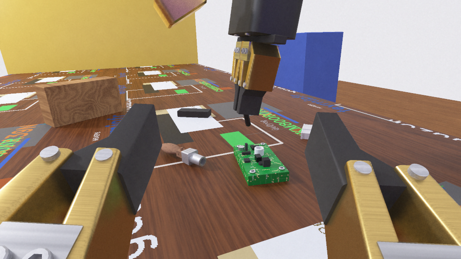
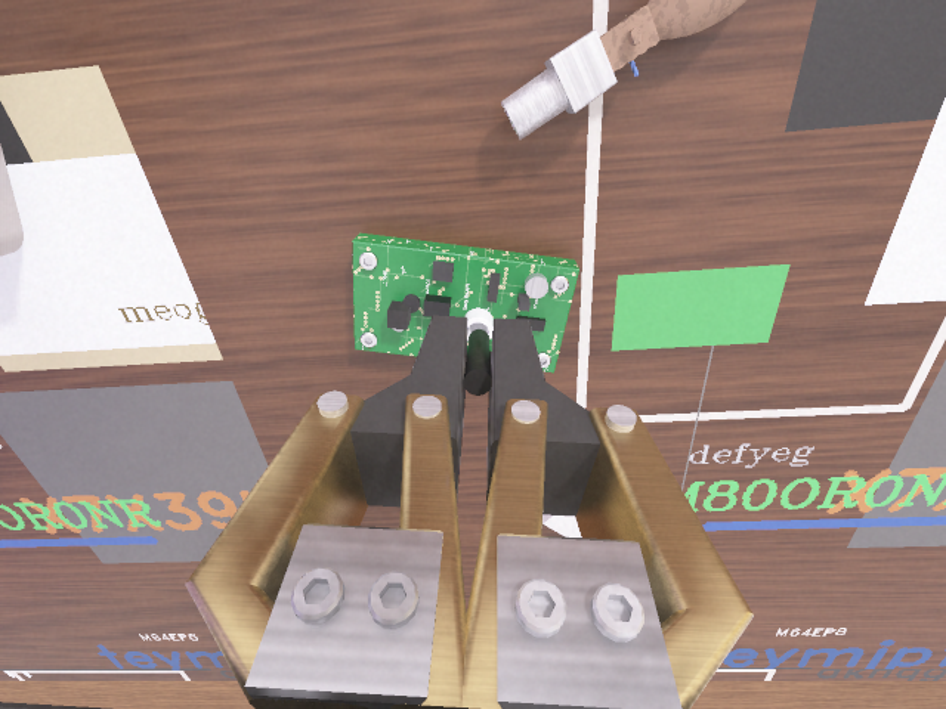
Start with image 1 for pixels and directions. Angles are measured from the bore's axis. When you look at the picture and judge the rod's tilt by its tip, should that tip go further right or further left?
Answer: The tip should go further left.

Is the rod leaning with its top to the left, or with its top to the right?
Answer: Top to the left

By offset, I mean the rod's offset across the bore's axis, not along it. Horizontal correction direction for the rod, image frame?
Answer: right

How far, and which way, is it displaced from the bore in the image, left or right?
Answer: 11 mm left

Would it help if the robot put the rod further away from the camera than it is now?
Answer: Yes

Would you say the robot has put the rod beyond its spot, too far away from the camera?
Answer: No
